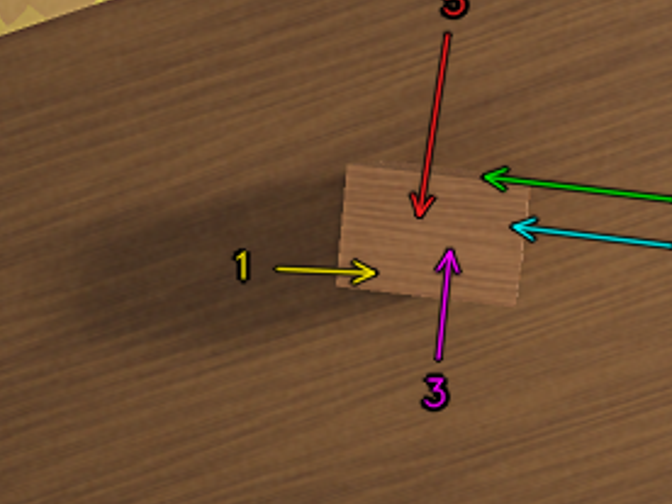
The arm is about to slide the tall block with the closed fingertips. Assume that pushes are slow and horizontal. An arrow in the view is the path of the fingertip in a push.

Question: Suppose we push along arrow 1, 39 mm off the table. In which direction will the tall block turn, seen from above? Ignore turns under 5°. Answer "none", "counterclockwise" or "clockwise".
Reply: counterclockwise
